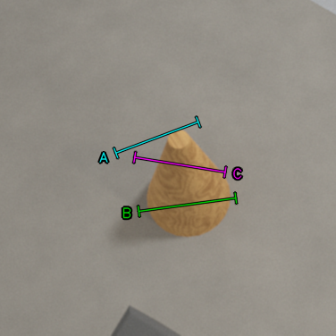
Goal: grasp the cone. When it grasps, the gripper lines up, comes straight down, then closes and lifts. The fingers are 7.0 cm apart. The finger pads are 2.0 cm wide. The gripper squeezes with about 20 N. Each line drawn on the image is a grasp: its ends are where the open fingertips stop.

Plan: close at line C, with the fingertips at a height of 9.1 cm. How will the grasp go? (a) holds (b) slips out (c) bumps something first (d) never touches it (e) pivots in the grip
a
